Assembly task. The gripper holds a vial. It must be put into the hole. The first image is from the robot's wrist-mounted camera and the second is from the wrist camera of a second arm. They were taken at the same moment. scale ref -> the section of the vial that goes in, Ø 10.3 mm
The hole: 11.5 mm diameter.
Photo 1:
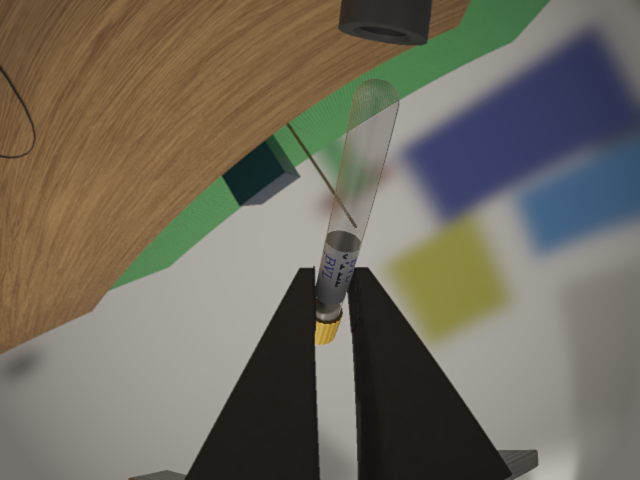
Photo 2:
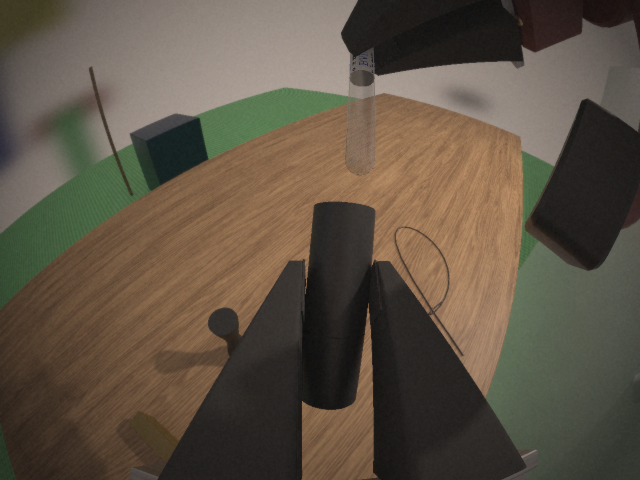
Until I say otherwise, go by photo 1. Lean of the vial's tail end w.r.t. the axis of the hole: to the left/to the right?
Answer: left

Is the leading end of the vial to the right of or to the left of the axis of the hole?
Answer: right

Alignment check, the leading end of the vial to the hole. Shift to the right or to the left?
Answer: left

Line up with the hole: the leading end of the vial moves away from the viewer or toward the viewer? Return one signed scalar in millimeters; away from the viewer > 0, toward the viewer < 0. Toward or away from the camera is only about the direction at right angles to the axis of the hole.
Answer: 5

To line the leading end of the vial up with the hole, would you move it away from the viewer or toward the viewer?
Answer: away

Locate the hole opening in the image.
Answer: (382, 34)

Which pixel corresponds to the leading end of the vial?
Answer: (381, 79)

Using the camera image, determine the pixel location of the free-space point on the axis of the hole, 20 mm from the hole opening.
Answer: (371, 112)

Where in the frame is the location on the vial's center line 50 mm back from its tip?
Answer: (339, 257)

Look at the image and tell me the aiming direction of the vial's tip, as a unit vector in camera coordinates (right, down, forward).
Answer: [0.15, -0.80, -0.58]

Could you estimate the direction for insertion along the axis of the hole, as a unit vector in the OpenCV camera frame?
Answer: [0.10, -0.83, -0.54]

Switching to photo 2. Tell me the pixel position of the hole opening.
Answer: (344, 209)

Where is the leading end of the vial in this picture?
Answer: (359, 174)

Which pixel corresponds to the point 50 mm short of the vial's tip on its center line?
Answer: (362, 68)

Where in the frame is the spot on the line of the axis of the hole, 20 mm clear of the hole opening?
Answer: (348, 154)

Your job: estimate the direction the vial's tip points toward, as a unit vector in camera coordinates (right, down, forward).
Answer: [-0.08, 0.99, -0.15]

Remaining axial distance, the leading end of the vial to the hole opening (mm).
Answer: 12 mm

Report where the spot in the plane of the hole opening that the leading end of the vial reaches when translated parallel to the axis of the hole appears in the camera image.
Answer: (357, 208)

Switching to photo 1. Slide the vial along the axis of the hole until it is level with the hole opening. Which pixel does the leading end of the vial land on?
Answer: (387, 30)
